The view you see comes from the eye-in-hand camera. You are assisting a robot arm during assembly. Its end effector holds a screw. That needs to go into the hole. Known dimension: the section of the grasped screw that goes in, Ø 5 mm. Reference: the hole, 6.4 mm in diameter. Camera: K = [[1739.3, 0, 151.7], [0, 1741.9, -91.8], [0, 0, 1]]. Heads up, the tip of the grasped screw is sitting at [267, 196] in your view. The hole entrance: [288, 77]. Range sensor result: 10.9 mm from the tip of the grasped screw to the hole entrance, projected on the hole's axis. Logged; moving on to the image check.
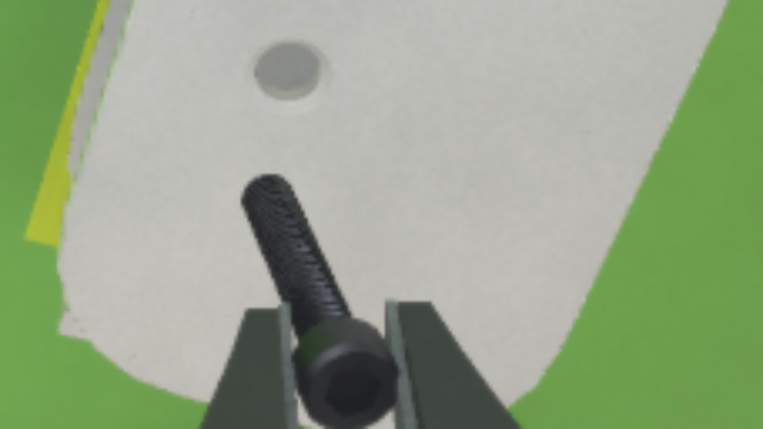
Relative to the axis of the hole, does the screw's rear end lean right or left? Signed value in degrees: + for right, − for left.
9
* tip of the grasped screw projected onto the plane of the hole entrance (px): [261, 134]
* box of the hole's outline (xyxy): [255, 48, 322, 106]

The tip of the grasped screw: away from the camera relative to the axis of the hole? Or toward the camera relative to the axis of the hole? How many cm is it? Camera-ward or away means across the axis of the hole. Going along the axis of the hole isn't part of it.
away, 0.6 cm

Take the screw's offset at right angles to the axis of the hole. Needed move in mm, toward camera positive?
6 mm
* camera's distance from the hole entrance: 16.9 cm

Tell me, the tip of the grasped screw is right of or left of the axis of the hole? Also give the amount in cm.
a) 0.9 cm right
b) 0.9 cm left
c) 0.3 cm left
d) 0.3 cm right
c

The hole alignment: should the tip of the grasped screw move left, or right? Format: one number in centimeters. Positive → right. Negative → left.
0.3

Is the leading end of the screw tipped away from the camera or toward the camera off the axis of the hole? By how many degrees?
away, 5°

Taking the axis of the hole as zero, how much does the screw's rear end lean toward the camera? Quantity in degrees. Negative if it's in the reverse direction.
5
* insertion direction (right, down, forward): [0.01, -0.41, 0.91]
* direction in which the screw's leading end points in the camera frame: [-0.14, -0.30, 0.94]
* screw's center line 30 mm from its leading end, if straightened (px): [285, 416]

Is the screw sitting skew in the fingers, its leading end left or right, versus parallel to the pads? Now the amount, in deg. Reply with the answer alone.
left, 10°
